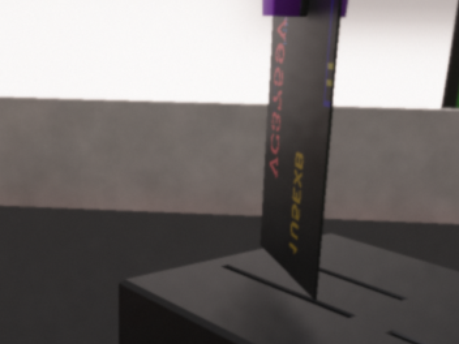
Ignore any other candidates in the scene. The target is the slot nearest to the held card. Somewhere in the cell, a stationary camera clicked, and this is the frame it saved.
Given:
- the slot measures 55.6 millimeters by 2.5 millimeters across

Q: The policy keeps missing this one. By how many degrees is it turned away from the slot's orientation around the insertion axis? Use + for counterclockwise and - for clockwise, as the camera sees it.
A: -28°
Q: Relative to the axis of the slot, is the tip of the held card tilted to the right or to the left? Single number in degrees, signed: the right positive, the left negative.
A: 1
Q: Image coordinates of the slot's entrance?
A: (282, 288)
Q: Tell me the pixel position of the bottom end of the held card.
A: (285, 269)
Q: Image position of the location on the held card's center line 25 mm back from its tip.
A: (290, 192)
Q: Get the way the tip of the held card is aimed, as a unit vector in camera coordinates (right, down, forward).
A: [0.01, 0.93, 0.36]
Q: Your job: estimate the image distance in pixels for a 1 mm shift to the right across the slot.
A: 3.1
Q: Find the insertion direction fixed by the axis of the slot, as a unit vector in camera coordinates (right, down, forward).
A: [-0.02, 0.93, 0.36]
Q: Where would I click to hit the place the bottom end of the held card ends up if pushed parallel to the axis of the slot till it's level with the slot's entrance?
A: (283, 290)
